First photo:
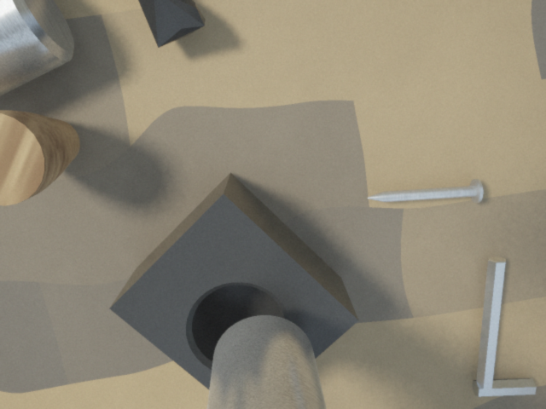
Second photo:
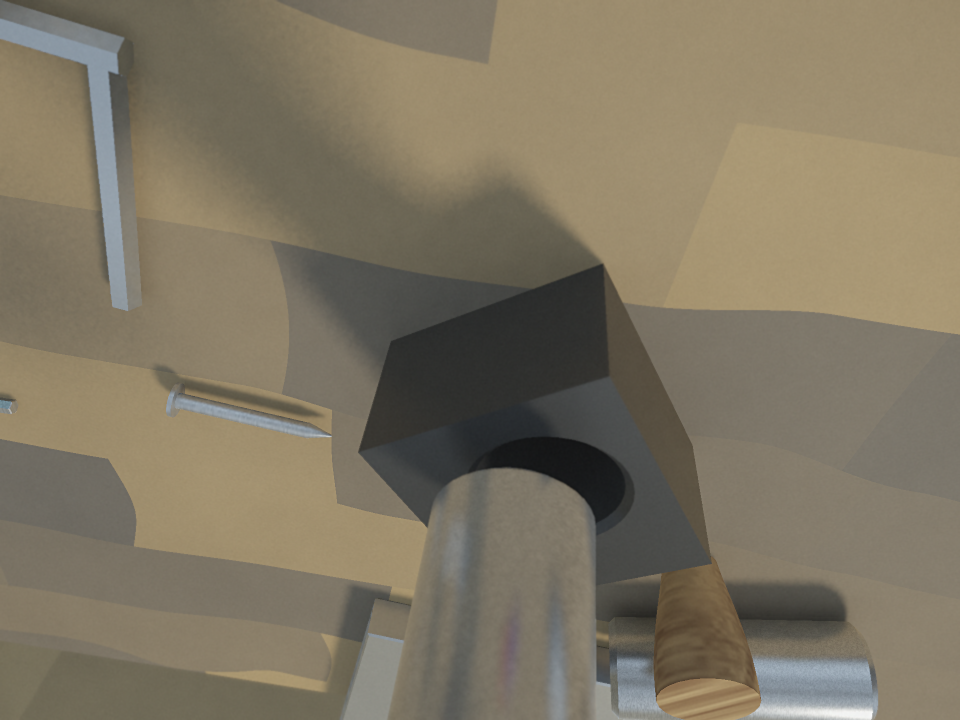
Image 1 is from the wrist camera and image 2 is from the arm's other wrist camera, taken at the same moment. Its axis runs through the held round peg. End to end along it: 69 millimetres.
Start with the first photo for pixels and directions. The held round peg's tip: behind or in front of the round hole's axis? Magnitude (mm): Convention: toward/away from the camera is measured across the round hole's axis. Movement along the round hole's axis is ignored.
behind, 3 mm

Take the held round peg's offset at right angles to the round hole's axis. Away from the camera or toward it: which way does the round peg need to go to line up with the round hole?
toward

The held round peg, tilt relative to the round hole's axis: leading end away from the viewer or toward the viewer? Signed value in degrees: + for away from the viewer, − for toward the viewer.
-1

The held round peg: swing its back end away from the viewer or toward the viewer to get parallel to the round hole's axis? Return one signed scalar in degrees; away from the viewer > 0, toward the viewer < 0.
-1

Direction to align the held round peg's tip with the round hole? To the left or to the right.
left

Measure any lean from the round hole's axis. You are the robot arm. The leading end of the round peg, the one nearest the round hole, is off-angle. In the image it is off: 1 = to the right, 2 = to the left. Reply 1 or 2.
2

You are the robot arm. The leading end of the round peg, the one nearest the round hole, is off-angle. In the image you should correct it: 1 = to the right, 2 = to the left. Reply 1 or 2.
1
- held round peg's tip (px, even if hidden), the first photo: (263, 356)
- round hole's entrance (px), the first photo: (238, 330)
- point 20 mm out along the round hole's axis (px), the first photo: (235, 371)
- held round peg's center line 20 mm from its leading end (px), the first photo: (266, 405)
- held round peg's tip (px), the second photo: (513, 513)
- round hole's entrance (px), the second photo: (548, 493)
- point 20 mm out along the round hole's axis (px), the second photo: (545, 592)
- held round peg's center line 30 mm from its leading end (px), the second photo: (495, 689)
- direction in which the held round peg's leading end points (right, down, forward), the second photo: [0.12, -0.65, 0.75]
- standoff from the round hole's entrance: 9 mm
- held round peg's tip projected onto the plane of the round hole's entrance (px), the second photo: (516, 473)
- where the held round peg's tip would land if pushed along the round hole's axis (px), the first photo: (263, 339)
